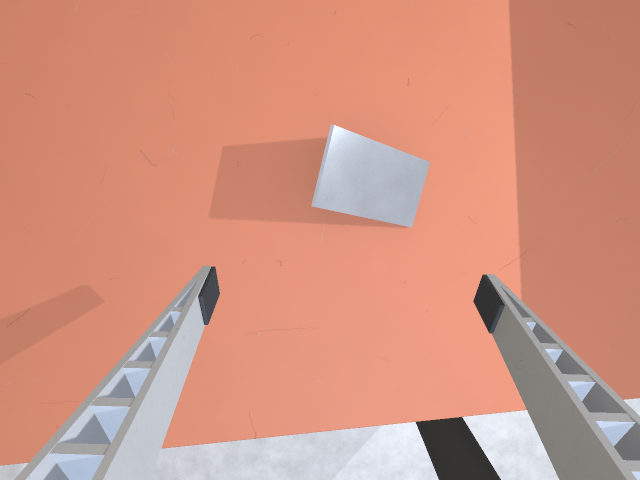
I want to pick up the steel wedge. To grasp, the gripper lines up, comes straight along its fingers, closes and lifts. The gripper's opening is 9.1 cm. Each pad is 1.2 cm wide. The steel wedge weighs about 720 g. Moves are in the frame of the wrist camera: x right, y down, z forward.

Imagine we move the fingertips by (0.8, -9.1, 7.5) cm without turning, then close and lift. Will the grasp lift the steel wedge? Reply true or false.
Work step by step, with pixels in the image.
Open fingertips: (271, 103) and (433, 107)
Their height above the table: 4.7 cm
Way in: clear.
Between the pads: nothing. They close 0.3 cm to the side of it.
Answer: false

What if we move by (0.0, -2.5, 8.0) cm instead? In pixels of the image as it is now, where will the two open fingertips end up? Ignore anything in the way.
(257, 220) and (415, 225)

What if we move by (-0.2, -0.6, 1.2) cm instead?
(221, 260) and (457, 267)

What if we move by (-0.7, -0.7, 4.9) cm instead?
(232, 254) and (418, 260)

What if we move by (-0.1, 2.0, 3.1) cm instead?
(235, 318) and (443, 325)

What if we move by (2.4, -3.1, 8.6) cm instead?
(299, 211) and (453, 216)

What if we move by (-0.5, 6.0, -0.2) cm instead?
(202, 454) and (466, 462)

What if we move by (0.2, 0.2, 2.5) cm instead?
(238, 278) and (455, 284)
